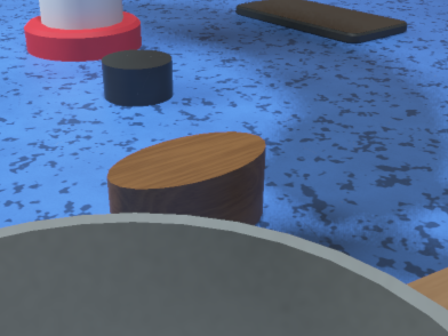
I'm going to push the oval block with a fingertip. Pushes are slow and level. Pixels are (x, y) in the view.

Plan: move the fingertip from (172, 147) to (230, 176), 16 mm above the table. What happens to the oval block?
It slides, and turns clockwise by about 25° (seen from above).
